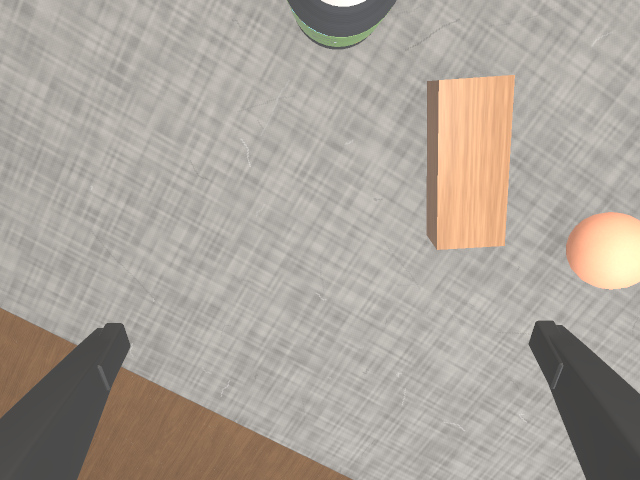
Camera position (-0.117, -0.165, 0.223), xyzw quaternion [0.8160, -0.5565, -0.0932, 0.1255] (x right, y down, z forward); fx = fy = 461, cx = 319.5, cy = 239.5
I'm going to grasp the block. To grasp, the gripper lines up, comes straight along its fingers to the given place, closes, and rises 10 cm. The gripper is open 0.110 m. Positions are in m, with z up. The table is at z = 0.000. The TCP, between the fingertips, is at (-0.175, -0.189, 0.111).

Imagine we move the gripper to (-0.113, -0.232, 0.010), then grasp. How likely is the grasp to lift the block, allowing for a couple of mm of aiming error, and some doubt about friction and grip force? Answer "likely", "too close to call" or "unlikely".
likely
